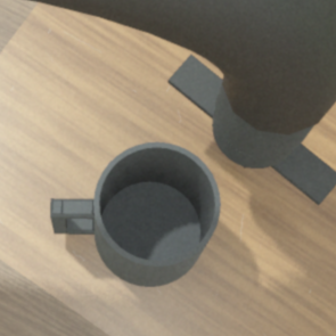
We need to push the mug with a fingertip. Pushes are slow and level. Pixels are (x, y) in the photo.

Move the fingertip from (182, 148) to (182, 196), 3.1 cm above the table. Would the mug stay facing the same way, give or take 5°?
No
